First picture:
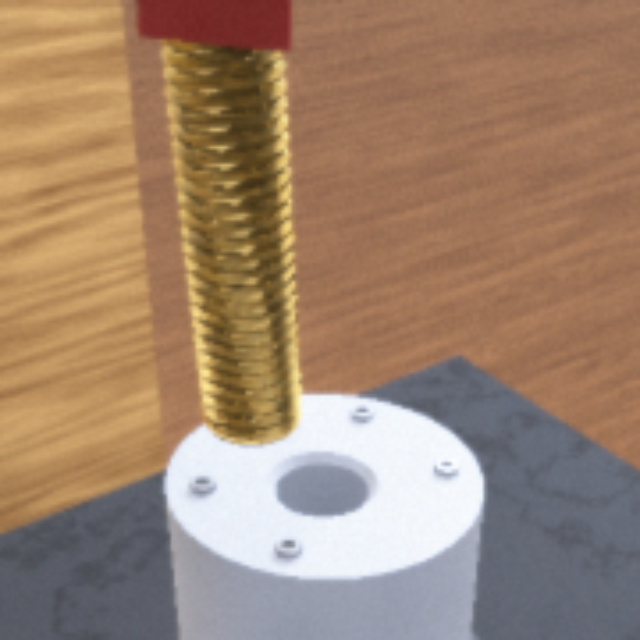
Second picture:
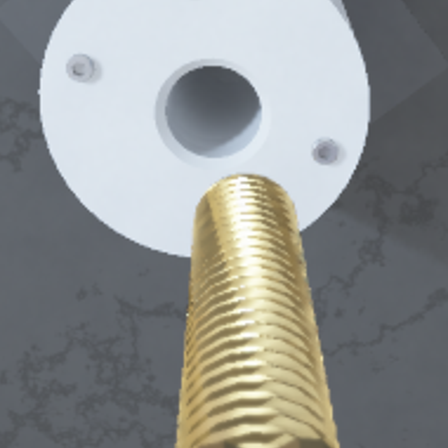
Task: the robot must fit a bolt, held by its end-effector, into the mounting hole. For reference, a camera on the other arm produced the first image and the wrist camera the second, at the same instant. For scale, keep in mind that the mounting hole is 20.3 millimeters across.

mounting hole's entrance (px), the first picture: (322, 483)
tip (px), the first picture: (253, 419)
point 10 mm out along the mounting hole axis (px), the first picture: (322, 445)
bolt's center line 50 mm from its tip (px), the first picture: (234, 190)
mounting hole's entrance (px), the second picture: (212, 115)
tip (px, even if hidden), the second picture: (245, 218)
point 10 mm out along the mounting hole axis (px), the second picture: (209, 130)
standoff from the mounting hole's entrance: 21.5 mm
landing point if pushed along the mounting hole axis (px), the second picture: (249, 178)
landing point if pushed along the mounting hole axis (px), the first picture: (256, 504)

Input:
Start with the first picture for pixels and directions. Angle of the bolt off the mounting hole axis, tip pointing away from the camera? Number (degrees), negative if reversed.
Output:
3.4

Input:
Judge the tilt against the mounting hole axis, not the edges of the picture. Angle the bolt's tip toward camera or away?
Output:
toward

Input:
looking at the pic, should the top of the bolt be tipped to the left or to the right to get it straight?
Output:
right

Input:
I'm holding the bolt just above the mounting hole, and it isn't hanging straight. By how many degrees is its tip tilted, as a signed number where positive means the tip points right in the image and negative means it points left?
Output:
1.6°

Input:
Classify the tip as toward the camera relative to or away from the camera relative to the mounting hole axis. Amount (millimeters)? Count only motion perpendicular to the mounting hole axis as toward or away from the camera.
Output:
toward, 7.5 mm

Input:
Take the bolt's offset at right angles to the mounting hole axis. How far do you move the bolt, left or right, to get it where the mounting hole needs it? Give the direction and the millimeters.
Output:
13.9 mm right

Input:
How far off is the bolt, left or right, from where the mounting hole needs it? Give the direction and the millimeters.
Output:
13.9 mm left

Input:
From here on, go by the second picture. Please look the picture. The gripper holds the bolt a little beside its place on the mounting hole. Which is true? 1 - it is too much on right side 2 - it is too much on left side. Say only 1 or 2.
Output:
1

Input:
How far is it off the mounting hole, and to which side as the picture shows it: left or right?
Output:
9.7 mm to the right

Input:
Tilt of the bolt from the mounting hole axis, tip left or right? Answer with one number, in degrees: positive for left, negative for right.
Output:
3.6
